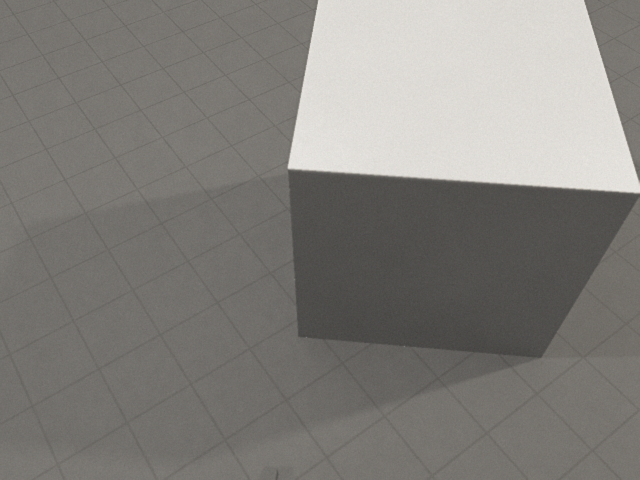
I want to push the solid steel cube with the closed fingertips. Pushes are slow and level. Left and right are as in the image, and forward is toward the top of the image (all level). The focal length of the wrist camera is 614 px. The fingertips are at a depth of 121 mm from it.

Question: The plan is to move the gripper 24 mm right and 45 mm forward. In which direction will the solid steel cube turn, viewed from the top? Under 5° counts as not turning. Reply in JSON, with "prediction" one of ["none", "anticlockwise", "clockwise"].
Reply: {"prediction": "none"}
